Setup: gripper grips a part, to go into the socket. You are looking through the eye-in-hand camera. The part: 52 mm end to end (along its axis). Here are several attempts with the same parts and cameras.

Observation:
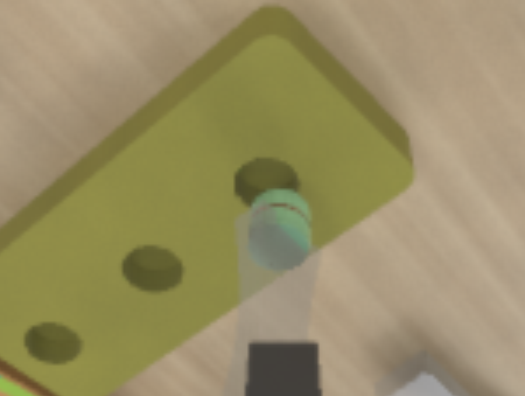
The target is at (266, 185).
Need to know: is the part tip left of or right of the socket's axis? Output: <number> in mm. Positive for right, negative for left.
2.5
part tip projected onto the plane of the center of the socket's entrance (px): (280, 186)
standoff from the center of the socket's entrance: 7.4 mm

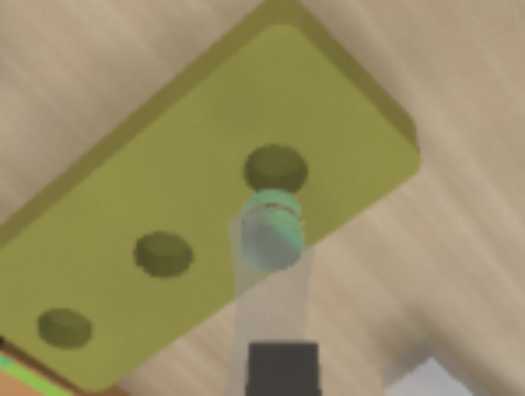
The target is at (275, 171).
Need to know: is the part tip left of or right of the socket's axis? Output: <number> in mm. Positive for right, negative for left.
-0.5
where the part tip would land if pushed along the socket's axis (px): (272, 171)
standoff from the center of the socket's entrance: 11.9 mm

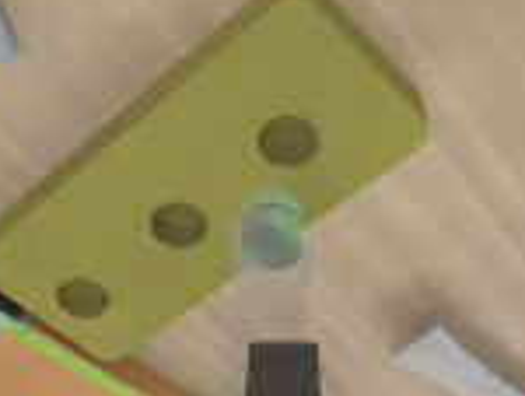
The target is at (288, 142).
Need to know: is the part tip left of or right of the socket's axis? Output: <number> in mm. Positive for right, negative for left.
-2.9
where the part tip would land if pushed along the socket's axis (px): (272, 142)
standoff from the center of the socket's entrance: 21.2 mm

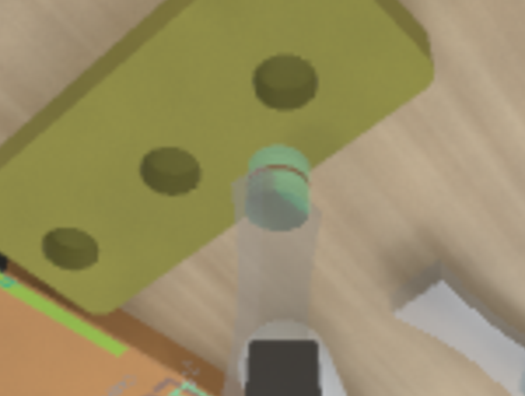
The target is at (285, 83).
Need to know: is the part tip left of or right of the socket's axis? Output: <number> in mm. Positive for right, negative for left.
-0.9
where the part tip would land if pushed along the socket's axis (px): (280, 98)
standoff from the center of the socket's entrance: 19.7 mm

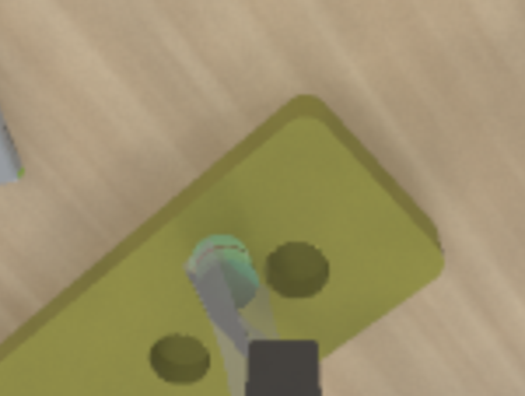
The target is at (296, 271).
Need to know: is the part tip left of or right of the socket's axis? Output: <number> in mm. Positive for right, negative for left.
-14.0
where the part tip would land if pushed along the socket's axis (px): (219, 253)
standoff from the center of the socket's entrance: 1.7 mm

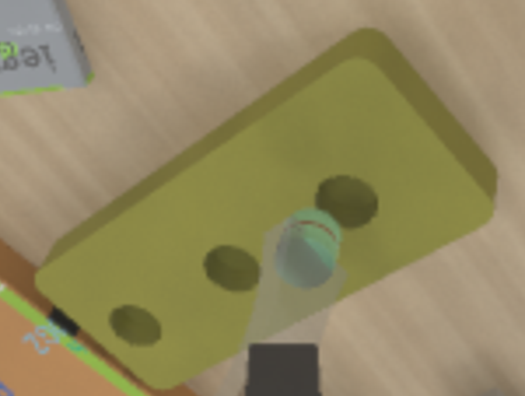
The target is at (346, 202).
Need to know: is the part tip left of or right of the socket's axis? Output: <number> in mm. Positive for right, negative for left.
-4.2
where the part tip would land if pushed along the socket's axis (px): (322, 201)
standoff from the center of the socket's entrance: 9.2 mm

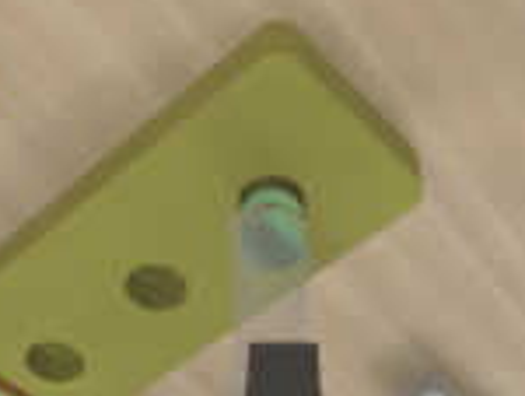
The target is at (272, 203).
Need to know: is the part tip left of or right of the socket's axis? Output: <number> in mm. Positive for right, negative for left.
0.0
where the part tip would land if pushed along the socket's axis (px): (272, 203)
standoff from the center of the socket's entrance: 2.6 mm

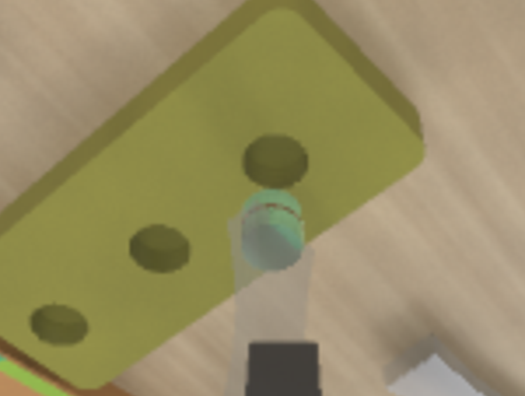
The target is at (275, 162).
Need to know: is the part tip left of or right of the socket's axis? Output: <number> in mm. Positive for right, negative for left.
-0.5
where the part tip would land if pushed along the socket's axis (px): (272, 183)
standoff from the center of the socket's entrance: 8.4 mm
